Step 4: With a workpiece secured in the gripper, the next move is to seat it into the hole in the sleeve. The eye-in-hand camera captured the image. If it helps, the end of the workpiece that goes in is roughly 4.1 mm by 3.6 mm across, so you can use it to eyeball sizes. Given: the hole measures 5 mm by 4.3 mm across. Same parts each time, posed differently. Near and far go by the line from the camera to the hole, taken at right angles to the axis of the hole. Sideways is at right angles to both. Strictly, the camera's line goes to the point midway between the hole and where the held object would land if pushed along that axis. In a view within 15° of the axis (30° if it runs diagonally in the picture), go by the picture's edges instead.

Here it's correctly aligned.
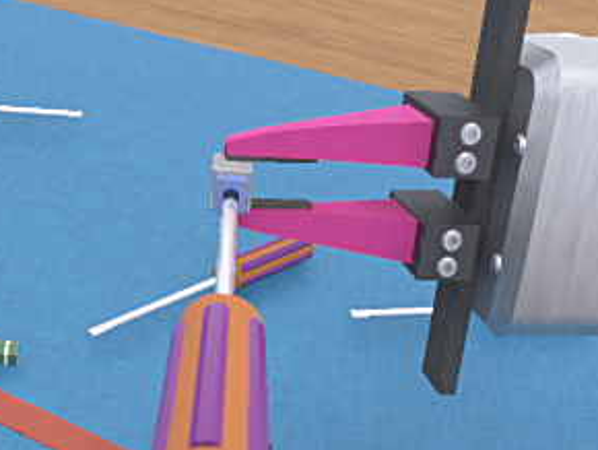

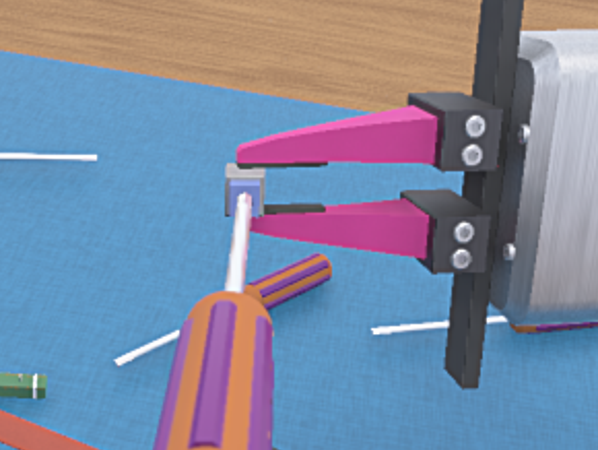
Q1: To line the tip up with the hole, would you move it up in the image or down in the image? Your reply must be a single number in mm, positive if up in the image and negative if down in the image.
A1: -4

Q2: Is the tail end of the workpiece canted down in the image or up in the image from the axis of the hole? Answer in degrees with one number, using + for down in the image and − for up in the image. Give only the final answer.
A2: 3

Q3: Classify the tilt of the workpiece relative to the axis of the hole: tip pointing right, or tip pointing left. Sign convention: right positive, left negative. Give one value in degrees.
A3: 2
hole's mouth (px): [244, 201]
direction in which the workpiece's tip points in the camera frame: [0.07, -0.47, 0.88]

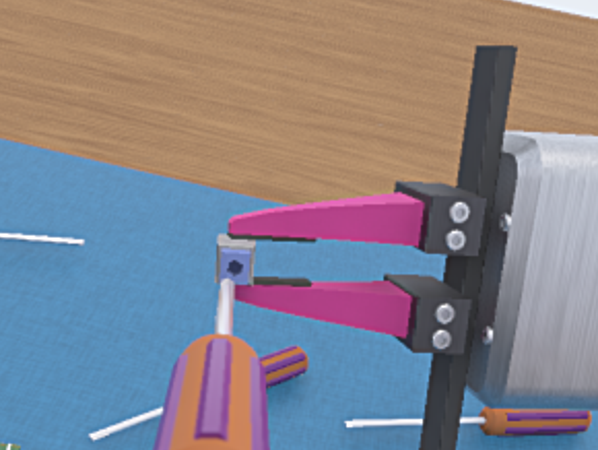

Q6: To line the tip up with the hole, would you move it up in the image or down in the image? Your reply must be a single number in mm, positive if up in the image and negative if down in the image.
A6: 2

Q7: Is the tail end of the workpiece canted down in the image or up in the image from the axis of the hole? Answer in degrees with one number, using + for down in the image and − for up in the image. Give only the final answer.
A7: 0

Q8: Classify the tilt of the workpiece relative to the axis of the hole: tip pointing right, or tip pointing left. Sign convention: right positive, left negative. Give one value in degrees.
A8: 0
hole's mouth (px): [234, 268]
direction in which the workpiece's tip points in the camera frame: [0.04, -0.32, 0.95]

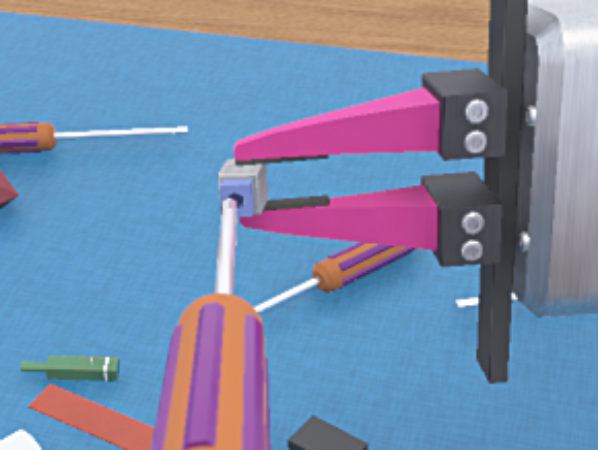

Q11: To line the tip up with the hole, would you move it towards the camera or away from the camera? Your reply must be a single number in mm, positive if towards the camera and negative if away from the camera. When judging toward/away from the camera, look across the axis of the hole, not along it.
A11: -1

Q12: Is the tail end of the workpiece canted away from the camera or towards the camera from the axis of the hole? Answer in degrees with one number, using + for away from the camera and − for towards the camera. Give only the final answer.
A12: -4

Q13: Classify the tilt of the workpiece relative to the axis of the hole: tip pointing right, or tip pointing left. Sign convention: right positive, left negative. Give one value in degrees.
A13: -7
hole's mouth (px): [235, 201]
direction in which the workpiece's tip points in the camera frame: [0.05, -0.46, 0.88]

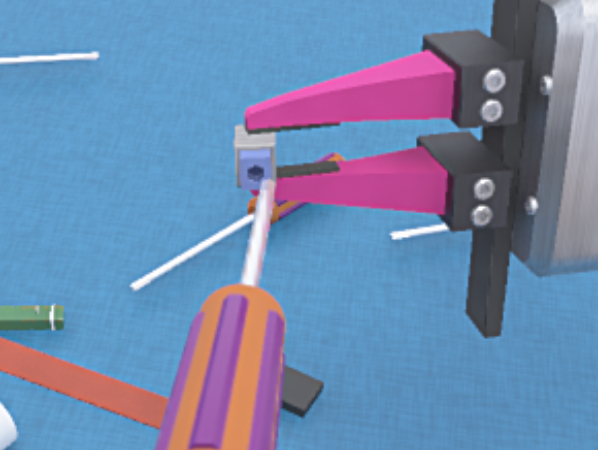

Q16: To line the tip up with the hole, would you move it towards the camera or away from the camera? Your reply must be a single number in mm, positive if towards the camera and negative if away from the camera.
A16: 0

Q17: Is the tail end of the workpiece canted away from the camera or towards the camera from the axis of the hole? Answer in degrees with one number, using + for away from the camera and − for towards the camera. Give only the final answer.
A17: -4

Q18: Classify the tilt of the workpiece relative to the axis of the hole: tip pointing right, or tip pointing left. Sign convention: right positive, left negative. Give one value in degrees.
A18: 4
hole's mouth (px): [255, 173]
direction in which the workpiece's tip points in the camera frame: [0.12, -0.50, 0.86]

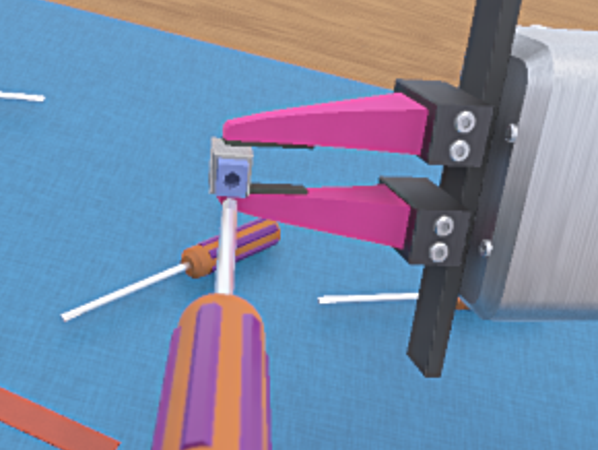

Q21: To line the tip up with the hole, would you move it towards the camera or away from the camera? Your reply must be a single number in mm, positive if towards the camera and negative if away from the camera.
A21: 3

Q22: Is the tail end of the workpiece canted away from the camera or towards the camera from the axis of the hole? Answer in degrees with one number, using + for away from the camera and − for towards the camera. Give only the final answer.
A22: -1

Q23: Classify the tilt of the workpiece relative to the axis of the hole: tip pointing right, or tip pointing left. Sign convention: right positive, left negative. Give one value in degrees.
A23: 3
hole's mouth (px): [232, 181]
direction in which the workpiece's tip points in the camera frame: [0.05, -0.46, 0.88]

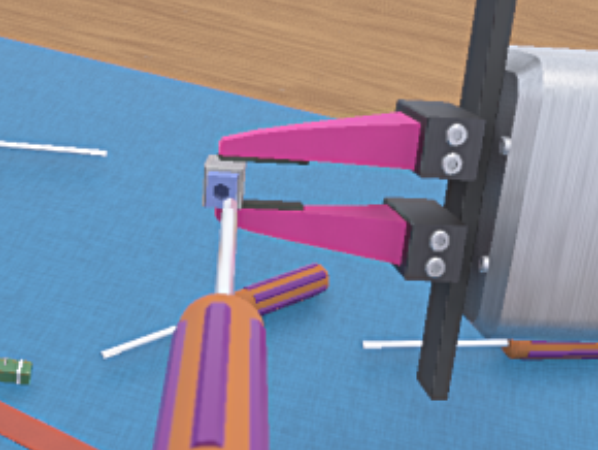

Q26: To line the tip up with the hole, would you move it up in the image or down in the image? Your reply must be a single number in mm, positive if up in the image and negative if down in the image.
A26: 0

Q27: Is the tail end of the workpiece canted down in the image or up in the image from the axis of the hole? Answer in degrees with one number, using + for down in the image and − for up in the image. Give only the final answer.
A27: 4

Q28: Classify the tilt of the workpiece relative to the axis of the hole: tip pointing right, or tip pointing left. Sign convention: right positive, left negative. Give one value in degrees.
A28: -2
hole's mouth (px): [221, 192]
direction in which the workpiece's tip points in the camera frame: [0.05, -0.46, 0.88]
